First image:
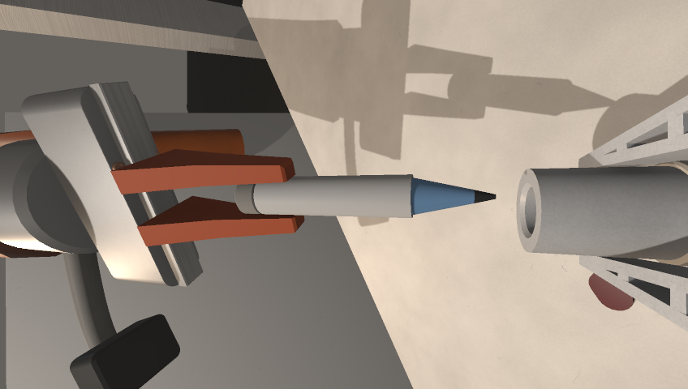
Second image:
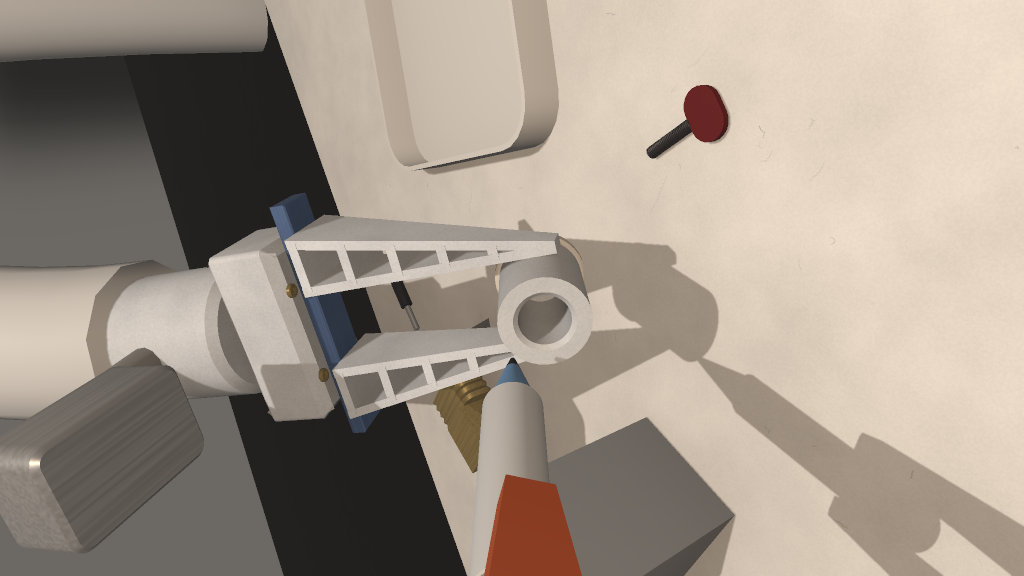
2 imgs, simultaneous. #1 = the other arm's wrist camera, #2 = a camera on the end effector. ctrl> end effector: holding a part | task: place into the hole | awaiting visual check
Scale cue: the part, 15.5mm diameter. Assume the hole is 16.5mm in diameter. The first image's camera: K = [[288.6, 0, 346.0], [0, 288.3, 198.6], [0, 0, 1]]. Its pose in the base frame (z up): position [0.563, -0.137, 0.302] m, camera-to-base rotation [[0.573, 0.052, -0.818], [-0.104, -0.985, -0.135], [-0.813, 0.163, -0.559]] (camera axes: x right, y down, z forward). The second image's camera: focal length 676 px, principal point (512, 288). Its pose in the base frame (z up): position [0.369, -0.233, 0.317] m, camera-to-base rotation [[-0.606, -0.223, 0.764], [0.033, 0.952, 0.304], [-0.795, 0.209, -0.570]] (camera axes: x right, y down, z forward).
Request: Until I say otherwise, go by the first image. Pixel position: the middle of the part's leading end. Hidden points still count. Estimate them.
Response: (495, 196)

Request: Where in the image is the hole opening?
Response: (527, 210)

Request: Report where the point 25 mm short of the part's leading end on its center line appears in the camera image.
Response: (416, 196)

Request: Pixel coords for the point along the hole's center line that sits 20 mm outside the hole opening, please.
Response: (465, 209)

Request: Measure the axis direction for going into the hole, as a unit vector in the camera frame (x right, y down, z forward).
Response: [0.95, 0.01, -0.30]

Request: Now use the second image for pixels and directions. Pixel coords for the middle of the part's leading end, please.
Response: (512, 359)

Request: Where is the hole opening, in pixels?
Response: (545, 322)

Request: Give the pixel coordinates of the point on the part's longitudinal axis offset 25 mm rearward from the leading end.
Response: (512, 405)

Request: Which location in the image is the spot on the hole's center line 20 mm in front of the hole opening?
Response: (548, 352)

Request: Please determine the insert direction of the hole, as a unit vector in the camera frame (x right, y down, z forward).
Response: [0.00, -0.37, 0.93]

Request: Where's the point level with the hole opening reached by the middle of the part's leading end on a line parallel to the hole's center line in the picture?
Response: (512, 341)

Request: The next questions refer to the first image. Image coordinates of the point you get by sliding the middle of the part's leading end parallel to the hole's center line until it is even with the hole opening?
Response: (537, 196)

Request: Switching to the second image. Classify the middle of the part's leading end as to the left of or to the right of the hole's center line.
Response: Left

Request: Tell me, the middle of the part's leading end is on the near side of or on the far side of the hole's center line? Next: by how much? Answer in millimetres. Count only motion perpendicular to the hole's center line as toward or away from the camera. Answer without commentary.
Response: 6.1 mm to the far side

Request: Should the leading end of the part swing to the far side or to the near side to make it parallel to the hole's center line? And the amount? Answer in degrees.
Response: 0°
